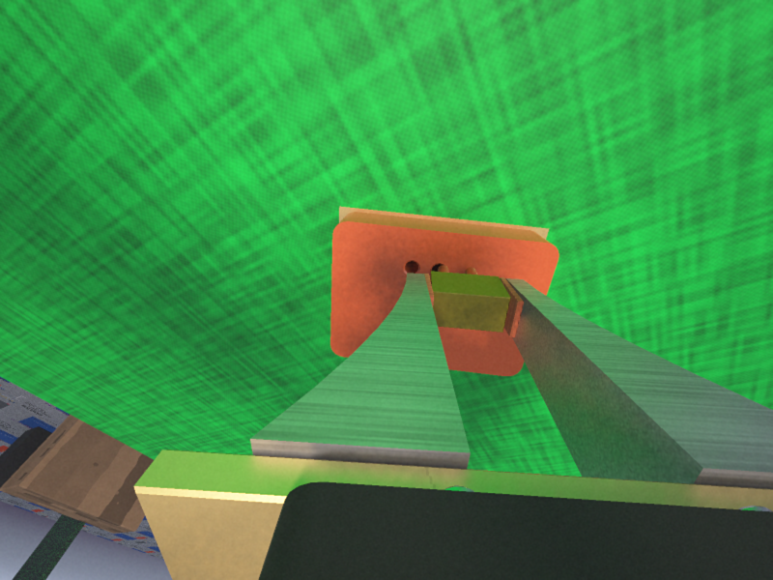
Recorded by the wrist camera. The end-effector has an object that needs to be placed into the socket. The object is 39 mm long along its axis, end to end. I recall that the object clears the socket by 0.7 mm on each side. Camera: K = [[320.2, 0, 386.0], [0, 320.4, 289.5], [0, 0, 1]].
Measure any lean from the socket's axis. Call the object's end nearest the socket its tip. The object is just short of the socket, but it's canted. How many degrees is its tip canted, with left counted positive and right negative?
-2°

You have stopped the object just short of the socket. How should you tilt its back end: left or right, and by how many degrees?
Right, 2°

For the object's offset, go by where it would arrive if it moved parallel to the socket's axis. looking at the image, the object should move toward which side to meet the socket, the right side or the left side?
the left side

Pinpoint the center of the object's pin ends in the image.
(456, 271)

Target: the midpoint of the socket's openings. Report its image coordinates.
(425, 269)

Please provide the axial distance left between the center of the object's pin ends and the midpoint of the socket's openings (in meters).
0.000 m

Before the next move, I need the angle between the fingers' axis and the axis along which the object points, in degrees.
4°

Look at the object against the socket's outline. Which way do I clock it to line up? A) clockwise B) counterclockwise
A

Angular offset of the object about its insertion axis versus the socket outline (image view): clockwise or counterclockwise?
counterclockwise

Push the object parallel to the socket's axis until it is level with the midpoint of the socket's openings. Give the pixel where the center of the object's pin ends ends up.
(456, 270)

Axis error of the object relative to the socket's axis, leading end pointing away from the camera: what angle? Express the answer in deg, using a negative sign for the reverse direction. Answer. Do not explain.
1

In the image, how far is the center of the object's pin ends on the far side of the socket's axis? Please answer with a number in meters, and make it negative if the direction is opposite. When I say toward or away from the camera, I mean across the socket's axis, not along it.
0.004

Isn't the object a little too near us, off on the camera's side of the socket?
No

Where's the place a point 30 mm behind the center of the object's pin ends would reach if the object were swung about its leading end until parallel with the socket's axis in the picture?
(467, 301)

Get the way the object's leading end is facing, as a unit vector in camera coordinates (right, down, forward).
[0.10, -0.40, 0.91]

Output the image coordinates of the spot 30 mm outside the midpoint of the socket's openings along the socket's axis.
(428, 299)
